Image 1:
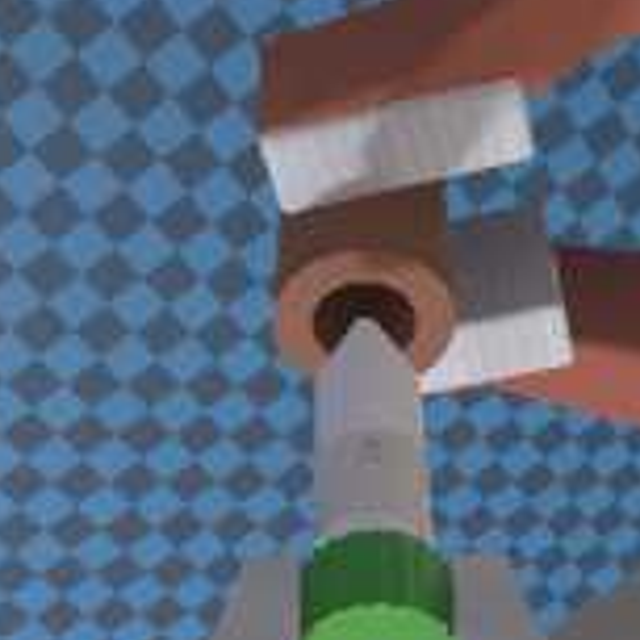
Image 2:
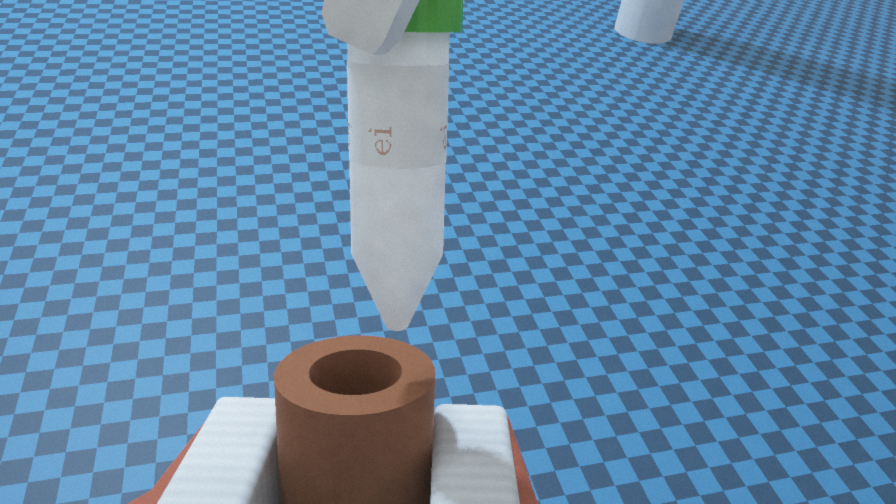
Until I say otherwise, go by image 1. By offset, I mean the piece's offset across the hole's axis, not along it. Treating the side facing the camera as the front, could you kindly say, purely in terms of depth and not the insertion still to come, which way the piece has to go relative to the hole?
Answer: Toward the back
